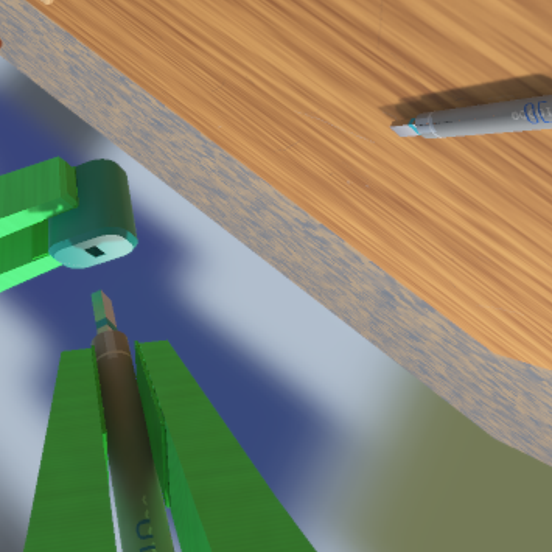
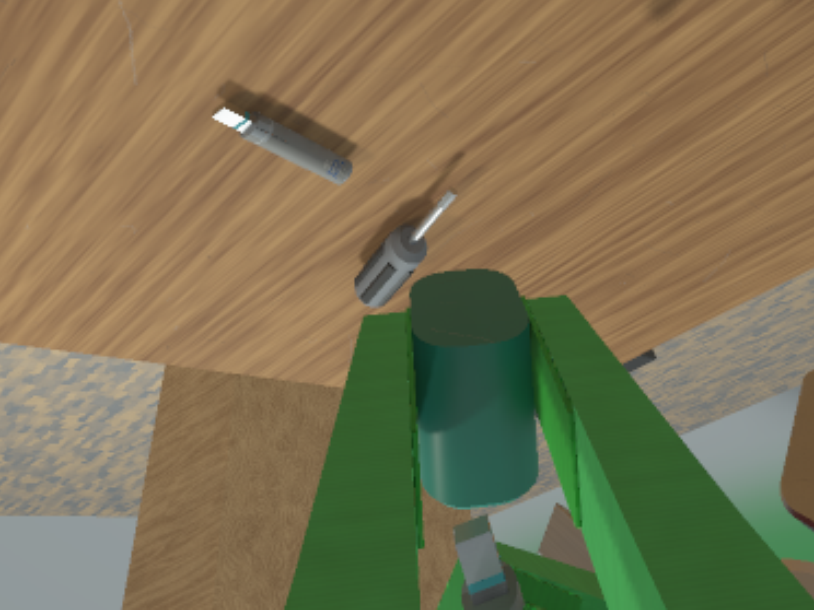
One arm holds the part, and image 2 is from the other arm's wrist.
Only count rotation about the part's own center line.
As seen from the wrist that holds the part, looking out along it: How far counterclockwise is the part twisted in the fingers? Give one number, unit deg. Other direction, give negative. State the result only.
+28
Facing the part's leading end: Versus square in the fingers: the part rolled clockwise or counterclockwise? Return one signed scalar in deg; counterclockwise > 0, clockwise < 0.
-28
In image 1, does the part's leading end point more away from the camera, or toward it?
Away
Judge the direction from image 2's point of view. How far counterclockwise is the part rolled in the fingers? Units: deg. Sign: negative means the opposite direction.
-28
